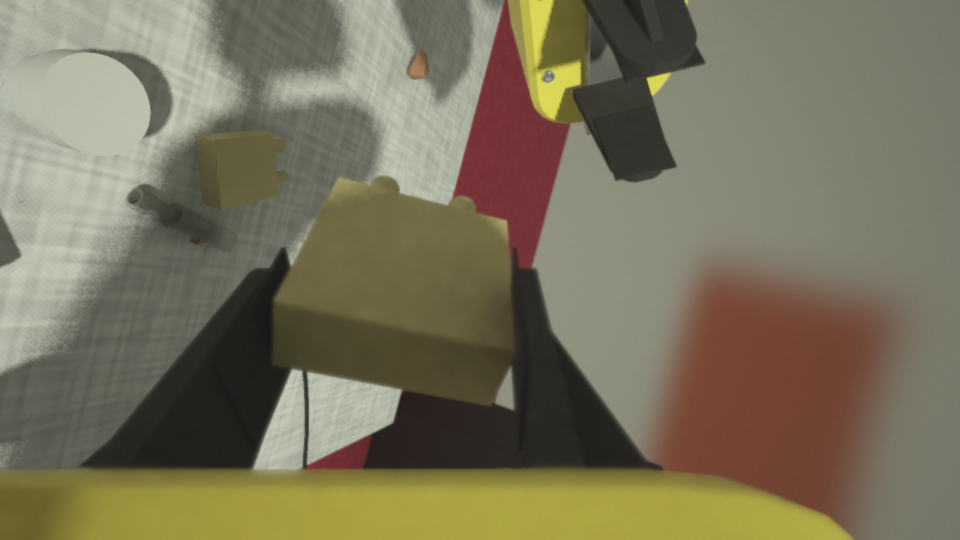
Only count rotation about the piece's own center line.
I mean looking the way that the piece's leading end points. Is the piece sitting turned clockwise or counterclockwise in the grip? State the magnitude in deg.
Clockwise, 17°
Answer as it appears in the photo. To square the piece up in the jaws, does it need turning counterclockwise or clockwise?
Counterclockwise
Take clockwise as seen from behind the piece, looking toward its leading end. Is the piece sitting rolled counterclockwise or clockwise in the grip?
Clockwise
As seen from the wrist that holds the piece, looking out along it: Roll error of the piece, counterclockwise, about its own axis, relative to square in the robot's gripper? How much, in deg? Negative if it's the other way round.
-17
